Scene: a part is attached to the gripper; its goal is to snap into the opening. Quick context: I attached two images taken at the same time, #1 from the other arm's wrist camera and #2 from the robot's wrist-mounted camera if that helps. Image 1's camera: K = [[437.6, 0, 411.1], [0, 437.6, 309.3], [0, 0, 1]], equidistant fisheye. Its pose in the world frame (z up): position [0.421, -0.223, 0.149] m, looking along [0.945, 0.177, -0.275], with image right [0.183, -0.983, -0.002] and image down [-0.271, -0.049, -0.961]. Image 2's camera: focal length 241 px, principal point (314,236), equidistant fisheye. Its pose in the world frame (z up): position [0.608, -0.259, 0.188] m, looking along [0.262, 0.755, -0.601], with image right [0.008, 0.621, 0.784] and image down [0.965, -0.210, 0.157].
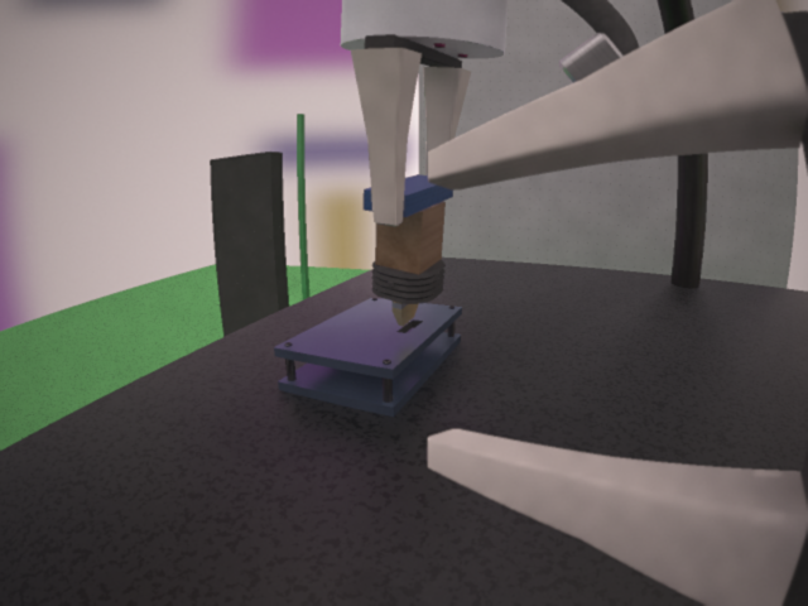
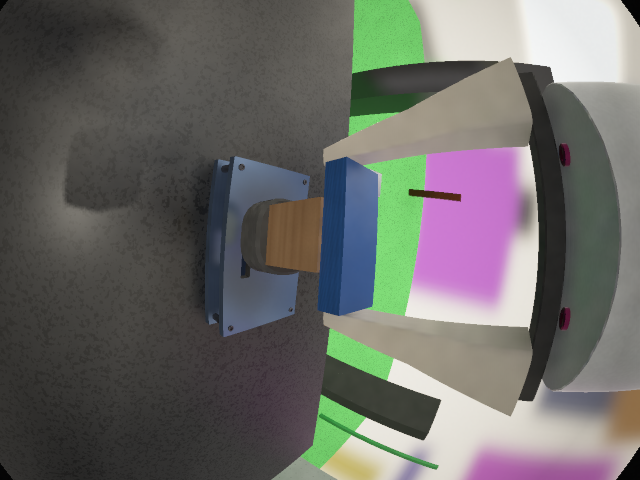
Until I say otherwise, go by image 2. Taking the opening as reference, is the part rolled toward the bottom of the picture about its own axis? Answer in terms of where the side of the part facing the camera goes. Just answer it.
No
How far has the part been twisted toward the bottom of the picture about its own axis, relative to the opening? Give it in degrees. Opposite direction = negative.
-4.8
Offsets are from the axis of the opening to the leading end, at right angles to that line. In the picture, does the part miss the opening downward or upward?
It misses upward in the picture.
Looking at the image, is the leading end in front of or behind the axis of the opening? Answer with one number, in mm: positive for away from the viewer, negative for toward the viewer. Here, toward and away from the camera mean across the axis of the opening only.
-8
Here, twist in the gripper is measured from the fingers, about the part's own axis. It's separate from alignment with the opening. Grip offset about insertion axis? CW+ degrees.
+4.8°
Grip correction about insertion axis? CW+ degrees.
-4.8°
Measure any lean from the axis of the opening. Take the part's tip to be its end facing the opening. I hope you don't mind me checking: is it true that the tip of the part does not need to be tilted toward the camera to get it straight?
No
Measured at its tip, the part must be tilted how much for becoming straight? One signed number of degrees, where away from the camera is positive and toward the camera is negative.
-8.9°
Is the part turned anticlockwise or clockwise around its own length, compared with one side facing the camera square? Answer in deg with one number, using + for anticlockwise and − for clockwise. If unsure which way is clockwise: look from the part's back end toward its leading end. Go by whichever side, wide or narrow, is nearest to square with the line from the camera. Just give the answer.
-4.6
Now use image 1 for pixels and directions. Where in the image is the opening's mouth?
(410,326)
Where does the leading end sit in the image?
(406,321)
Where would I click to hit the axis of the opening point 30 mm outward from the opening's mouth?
(410,275)
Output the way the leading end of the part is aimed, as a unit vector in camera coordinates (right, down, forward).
[-0.04, 0.89, 0.45]
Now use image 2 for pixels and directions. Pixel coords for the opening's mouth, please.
(246,258)
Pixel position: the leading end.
(251,237)
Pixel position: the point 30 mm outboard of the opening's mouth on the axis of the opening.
(279,270)
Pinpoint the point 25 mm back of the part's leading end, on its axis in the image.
(276,237)
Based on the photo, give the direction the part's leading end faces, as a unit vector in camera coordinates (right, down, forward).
[-0.72, 0.00, 0.70]
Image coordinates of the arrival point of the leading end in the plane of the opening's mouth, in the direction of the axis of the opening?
(243,235)
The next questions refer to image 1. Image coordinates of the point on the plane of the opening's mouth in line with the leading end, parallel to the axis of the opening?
(406,334)
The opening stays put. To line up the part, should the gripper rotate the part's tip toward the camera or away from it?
Rotate the tip 10.9° toward the camera.
